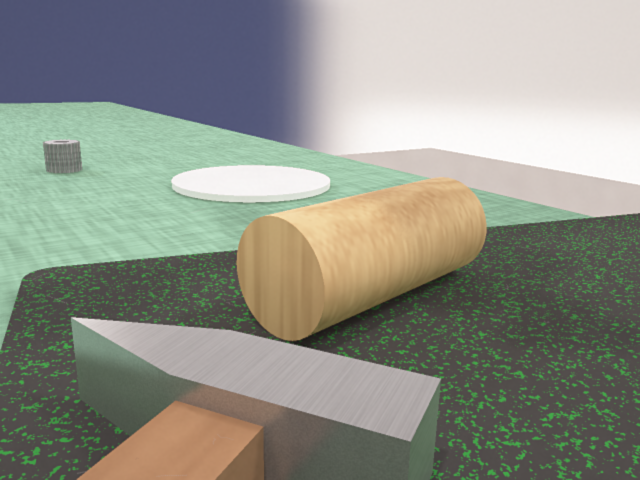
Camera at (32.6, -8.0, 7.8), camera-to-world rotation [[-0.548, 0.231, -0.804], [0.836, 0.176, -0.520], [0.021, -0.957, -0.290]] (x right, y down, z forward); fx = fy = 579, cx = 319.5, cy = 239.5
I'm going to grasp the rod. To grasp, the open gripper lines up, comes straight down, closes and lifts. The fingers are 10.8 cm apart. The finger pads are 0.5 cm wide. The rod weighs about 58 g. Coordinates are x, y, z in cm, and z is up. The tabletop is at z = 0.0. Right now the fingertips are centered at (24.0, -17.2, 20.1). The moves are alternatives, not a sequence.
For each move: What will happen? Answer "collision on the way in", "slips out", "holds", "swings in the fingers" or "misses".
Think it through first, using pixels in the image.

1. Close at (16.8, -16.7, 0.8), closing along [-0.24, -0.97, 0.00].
Open fingertips: (260, 247) and (507, 342)
Their height above the table: 0.8 cm
Way in: clear.
The fingers overlap it by 2.9 cm from their tips.
Width at the pads: 3.7 cm
Once gripped, the pads press on it about 5° from head-on.
Weight: about 58 g
Center of mass: (373, 246), 1.0 cm horizontally from the middle of where it's gripped
The pads can hold that.
Answer: holds

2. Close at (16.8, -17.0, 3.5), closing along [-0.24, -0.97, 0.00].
Open fingertips: (253, 179) and (506, 244)
Their height above the table: 3.5 cm
Way in: clear.
The fingers overlap it by 0.2 cm from their tips.
They meet a corner or a slope.
That's too steep for friction to hold.
Answer: slips out

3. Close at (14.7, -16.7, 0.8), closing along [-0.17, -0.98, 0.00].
Open fingertips: (285, 237) and (533, 313)
Their height above the table: 0.8 cm
Way in: clear.
The fingers overlap it by 2.9 cm from their tips.
Width at the pads: 3.6 cm
Once gripped, the pads press on it head-on.
Weight: about 58 g
Center of mass: (373, 246), 1.0 cm horizontally from the middle of where it's gripped
The pads can hold that.
Answer: holds

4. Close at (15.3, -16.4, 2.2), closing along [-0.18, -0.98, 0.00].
Open fingertips: (281, 209) and (542, 278)
Their height above the table: 2.2 cm
Way in: clear.
The fingers overlap it by 1.6 cm from their tips.
Width at the pads: 3.6 cm
Once gripped, the pads press on it about 10° from head-on.
Weight: about 58 g
Center of mass: (373, 246), 0.4 cm horizontally from the middle of where it's gripped
The pads can hold that.
Answer: holds

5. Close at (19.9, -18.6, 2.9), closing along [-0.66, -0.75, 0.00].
Open fingertips: (230, 195) and (292, 306)
Their height above the table: 2.9 cm
Way in: clear.
The fingers overlap it by 0.6 cm from their tips.
They meet a corner or a slope.
That's too steep for friction to hold.
Answer: slips out

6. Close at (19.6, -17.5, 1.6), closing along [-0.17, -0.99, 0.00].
Open fingertips: (185, 242) and (449, 340)
Their height above the table: 1.6 cm
Way in: clear.
The fingers overlap it by 2.1 cm from their tips.
Width at the pads: 3.6 cm
Once gripped, the pads press on it head-on.
Weight: about 58 g
Center of mass: (373, 246), 3.9 cm horizontally from the middle of where it's gripped
The pads can hold that.
Answer: holds

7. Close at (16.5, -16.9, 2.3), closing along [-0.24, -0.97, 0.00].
Open fingertips: (261, 208) and (510, 284)
Their height above the table: 2.3 cm
Way in: clear.
The fingers overlap it by 1.4 cm from their tips.
Width at the pads: 3.5 cm
Once gripped, the pads press on it about 15° from head-on.
Weight: about 58 g
Center of mass: (373, 246), 0.8 cm horizontally from the middle of where it's gripped
The pads can hold that.
Answer: holds
